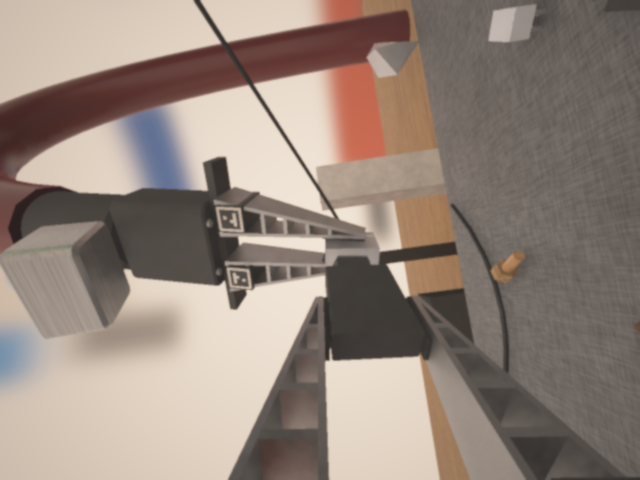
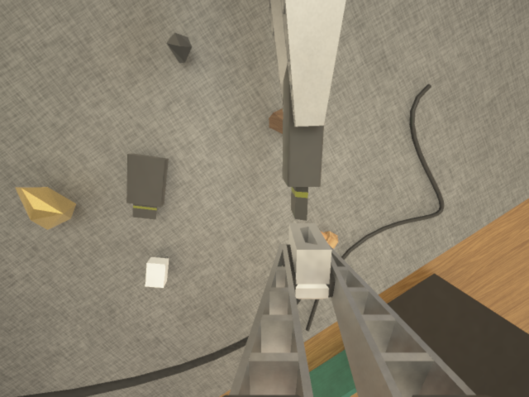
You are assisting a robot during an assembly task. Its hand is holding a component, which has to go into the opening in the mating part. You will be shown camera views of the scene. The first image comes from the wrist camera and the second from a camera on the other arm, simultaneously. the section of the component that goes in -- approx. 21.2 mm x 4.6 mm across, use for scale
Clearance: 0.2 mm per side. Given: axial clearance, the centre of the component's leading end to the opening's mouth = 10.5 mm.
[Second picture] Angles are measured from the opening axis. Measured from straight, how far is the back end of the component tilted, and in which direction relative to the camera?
3°, away from the camera

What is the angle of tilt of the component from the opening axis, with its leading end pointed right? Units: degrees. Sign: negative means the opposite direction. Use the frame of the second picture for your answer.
0

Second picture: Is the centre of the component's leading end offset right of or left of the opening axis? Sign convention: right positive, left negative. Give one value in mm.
-4.7

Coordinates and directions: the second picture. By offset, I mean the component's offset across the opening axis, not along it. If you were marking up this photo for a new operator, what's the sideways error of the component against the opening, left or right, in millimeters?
Left, 4.7 mm

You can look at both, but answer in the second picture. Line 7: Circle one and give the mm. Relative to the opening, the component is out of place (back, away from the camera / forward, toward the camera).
Forward, toward the camera, 2.5 mm

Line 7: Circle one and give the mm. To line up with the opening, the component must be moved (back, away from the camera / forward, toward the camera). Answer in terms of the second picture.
Back, away from the camera, 2.5 mm
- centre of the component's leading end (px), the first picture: (351,260)
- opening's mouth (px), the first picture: (352,259)
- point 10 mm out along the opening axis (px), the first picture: (354,268)
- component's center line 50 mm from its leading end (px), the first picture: (371,327)
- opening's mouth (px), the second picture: (307,234)
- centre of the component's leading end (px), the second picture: (297,214)
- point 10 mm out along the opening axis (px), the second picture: (308,214)
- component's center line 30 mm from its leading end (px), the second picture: (299,144)
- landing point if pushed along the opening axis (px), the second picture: (297,236)
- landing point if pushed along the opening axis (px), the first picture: (349,251)
